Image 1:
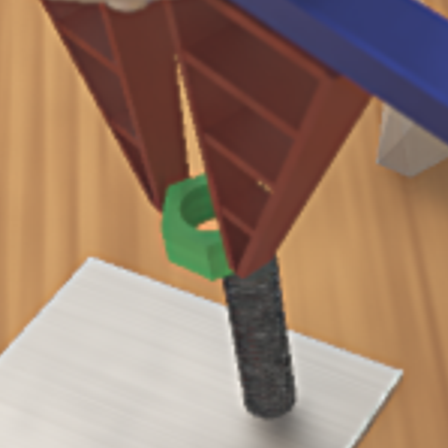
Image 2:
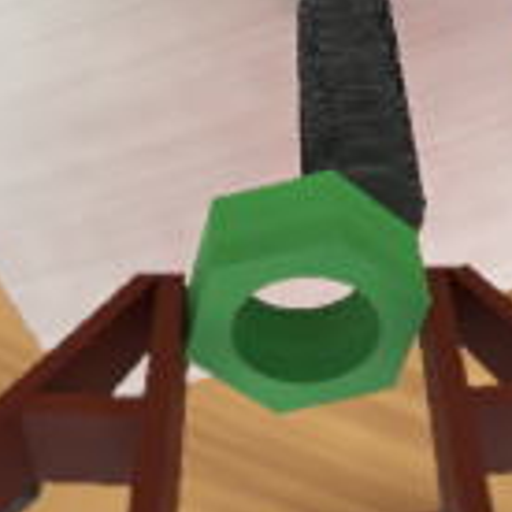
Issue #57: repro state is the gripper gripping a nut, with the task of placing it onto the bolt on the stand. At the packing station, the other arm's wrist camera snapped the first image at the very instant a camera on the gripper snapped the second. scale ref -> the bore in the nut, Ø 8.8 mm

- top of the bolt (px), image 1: [248, 262]
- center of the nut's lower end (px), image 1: [219, 242]
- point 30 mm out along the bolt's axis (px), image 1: [221, 88]
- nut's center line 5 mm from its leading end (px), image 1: [214, 215]
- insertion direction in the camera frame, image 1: [0.02, 0.71, 0.70]
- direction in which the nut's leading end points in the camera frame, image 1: [0.03, 0.69, 0.72]
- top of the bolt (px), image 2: [364, 217]
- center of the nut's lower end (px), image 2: [301, 258]
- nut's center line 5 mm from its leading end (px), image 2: [304, 312]
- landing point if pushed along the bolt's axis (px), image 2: [300, 237]
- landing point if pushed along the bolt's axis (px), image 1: [221, 252]
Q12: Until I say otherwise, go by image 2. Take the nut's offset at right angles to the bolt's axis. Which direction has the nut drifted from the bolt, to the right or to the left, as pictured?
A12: It has drifted to the left.
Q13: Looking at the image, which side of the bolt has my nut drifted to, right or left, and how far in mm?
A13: Left, 4.1 mm
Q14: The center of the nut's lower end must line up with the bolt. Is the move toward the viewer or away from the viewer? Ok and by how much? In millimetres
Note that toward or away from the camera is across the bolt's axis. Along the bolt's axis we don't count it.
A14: 1.3 mm toward
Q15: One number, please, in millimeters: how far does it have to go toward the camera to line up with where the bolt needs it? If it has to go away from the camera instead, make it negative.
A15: +1.3 mm
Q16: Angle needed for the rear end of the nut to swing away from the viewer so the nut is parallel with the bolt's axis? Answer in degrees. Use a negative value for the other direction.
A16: -2
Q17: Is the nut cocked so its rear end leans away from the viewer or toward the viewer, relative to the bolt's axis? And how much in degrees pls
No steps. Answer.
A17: 2° away
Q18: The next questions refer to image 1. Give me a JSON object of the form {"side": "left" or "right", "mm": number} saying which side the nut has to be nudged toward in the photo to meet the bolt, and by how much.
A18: {"side": "right", "mm": 3.4}
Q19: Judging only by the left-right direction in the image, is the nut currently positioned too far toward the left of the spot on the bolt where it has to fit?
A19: Yes
